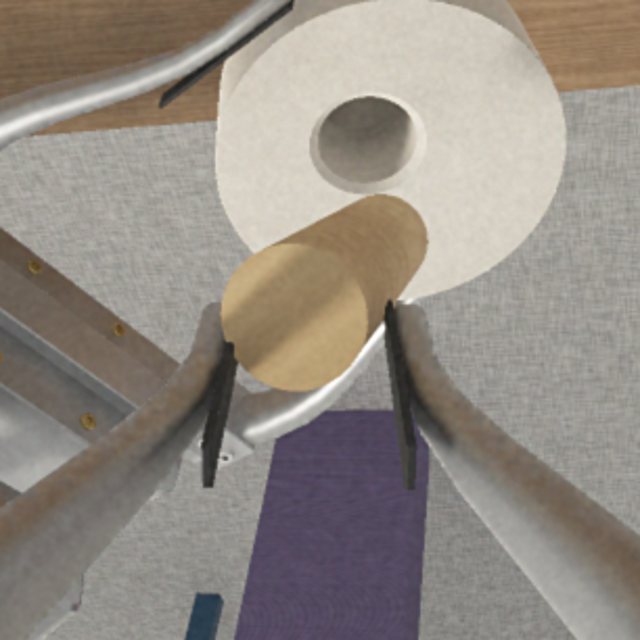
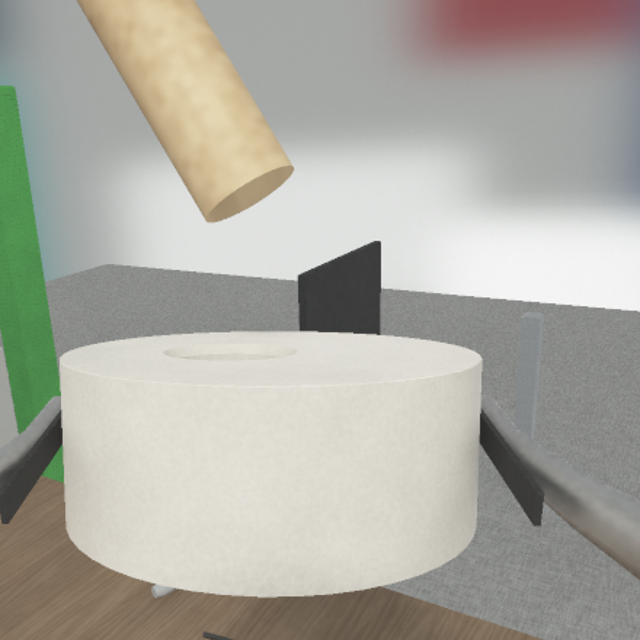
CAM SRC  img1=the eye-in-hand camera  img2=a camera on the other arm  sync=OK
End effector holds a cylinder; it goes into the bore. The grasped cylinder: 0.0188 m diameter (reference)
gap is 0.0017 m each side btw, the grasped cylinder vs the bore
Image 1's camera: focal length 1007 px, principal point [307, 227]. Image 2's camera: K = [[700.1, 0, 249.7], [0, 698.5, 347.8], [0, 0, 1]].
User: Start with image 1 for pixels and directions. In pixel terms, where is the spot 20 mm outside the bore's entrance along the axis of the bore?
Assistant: [376, 193]
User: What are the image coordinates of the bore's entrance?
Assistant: [368, 145]
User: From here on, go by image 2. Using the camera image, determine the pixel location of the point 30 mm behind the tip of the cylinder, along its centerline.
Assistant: [168, 56]
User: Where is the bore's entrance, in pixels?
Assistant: [230, 351]
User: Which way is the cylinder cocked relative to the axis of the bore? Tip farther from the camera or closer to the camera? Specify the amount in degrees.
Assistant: Closer, 9.5 degrees
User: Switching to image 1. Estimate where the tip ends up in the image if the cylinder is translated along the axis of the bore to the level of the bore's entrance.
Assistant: [368, 165]
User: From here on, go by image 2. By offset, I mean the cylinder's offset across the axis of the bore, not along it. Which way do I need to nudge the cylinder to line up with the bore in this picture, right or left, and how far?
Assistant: Left, 3.9 mm
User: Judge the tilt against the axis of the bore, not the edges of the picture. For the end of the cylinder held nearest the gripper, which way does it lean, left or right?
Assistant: left
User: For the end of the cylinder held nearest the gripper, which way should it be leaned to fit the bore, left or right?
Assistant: right
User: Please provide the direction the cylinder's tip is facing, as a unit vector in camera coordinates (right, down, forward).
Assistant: [0.50, 0.86, -0.03]
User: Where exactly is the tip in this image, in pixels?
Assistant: [250, 195]
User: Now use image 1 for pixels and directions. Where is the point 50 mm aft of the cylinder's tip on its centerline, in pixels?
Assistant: [335, 281]
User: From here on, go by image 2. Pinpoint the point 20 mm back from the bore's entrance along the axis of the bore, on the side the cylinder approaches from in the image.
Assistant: [229, 247]
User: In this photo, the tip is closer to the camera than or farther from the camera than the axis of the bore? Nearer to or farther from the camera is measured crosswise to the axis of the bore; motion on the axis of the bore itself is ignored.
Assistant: Closer
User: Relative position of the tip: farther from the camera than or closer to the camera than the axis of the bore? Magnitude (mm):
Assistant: Closer, 3.5 mm
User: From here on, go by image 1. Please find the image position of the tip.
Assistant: [381, 240]
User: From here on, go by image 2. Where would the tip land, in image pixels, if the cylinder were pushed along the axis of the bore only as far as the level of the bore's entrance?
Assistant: [250, 353]
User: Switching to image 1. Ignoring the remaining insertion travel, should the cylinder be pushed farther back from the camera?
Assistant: No.
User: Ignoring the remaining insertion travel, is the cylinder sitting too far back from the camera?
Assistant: Yes.
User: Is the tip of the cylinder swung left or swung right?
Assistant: It's swung right.
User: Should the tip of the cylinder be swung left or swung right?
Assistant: It should be swung left.
